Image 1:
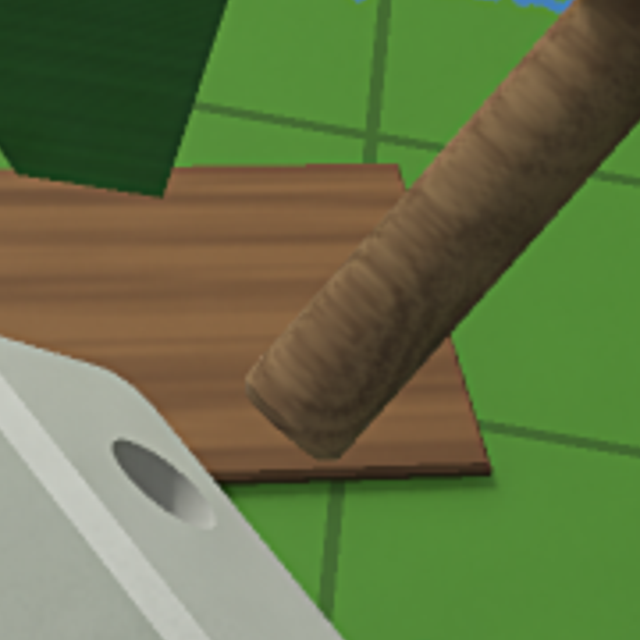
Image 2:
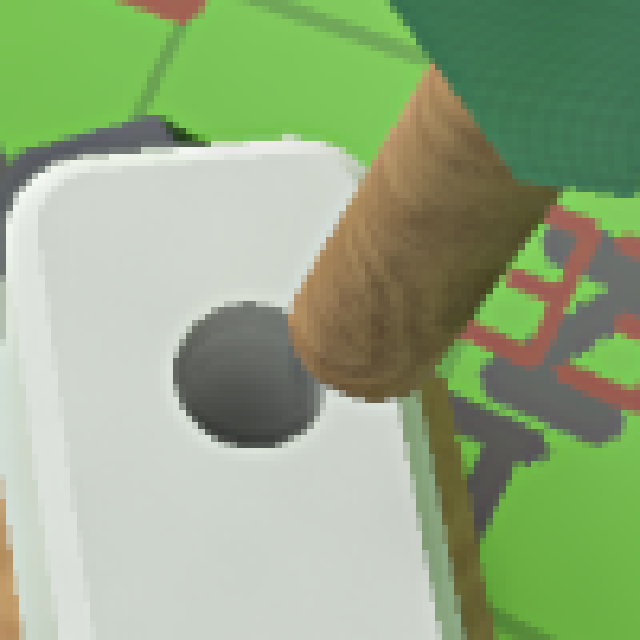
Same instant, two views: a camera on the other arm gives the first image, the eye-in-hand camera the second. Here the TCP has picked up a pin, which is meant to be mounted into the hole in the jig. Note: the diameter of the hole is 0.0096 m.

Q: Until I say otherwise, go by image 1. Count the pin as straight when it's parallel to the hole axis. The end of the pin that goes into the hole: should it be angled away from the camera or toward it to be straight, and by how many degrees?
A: Away from the camera, 10°

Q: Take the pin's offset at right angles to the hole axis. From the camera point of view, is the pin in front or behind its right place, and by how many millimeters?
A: Behind, 3.8 mm

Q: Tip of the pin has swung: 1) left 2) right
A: 1

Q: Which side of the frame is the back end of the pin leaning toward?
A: Right
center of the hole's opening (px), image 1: [164, 484]
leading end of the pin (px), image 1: [283, 427]
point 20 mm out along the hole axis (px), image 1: [336, 275]
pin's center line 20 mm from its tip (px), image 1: [468, 218]
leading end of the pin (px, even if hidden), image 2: [361, 337]
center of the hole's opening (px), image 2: [251, 374]
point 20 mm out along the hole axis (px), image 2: [292, 240]
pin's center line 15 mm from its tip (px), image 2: [443, 212]
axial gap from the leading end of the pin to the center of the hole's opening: 8.0 mm
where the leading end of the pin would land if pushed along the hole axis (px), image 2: [341, 386]
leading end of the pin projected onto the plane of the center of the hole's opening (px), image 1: [216, 507]

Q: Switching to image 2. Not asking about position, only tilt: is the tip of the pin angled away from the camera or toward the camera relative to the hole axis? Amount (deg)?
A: 8° toward
